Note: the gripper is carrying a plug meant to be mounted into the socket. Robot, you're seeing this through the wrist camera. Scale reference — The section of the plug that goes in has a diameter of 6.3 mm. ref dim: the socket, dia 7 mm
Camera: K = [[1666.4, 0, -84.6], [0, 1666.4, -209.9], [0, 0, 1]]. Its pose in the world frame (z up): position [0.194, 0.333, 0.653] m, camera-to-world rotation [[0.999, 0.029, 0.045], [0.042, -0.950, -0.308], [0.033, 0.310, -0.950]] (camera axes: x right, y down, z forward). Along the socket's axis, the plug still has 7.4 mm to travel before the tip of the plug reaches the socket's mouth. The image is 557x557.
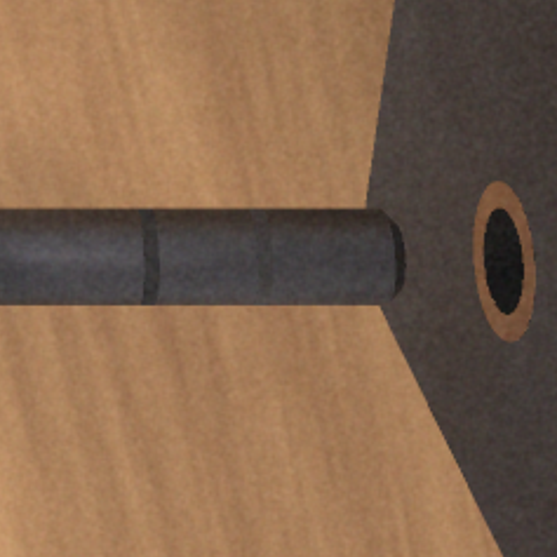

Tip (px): (396, 256)
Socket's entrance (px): (503, 260)
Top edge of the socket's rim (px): (499, 207)
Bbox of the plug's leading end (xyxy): [387, 222, 406, 290]
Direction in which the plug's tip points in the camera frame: [1.00, 0.00, 0.00]
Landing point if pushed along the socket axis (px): (503, 258)
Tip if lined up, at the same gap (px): (396, 258)
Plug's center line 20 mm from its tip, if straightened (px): (102, 251)
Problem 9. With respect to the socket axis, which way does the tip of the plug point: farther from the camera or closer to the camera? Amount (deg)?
Closer, 3 degrees
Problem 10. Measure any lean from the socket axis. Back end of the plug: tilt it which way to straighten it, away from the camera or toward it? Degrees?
Toward the camera, 3°
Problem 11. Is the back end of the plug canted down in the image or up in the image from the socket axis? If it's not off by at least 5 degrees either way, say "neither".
neither
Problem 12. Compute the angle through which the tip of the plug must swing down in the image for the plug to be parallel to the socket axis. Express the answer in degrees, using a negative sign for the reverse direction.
1
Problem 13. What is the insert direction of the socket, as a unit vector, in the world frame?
[1.00, 0.00, 0.00]
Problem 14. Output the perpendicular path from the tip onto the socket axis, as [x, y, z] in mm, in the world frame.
[0.0, -0.2, 0.0]
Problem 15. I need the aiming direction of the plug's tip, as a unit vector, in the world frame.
[1.00, 0.04, 0.03]
